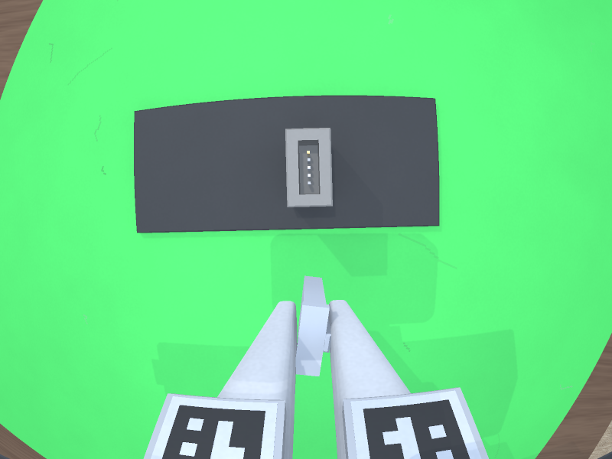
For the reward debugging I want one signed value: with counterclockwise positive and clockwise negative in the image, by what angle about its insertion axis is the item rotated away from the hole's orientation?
-8°
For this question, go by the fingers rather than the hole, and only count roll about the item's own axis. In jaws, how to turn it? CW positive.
-8°
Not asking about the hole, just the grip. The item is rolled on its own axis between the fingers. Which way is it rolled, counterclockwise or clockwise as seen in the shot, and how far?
Clockwise, 8°
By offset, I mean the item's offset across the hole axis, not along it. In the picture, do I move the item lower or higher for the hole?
Move it higher in the picture.
